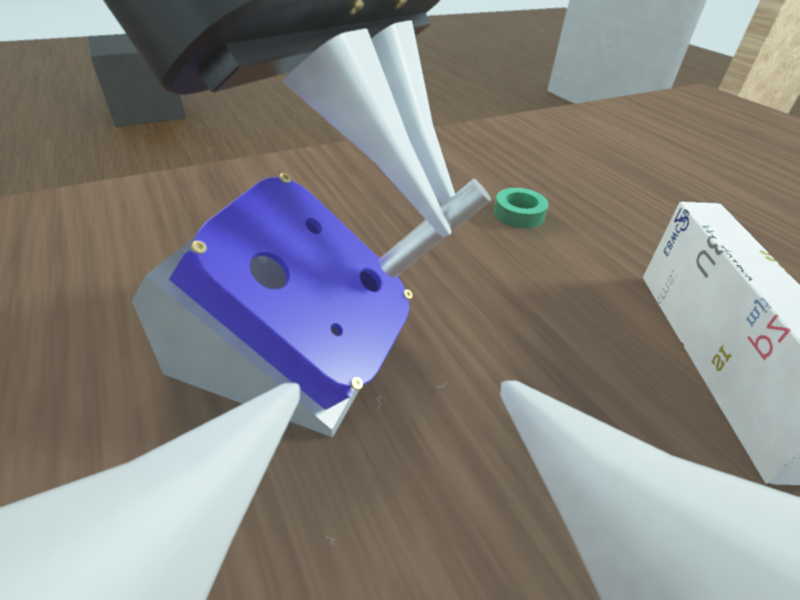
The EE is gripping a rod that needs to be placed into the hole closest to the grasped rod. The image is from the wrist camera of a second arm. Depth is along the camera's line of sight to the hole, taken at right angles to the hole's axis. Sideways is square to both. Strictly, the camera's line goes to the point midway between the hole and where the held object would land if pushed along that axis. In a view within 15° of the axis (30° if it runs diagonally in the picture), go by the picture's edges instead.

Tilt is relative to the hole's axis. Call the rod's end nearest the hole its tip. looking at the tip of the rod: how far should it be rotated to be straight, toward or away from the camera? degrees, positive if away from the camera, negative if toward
+16.7°
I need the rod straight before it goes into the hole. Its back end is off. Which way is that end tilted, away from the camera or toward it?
Away from the camera.
